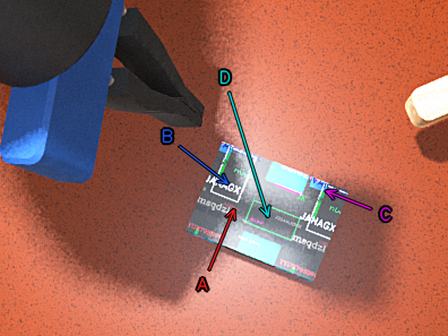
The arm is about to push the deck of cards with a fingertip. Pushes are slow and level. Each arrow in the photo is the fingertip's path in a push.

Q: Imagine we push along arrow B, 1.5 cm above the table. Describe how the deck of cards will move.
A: It slides along with almost no turn.

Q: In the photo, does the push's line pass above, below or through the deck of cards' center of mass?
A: Through it

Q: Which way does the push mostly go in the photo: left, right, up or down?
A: right
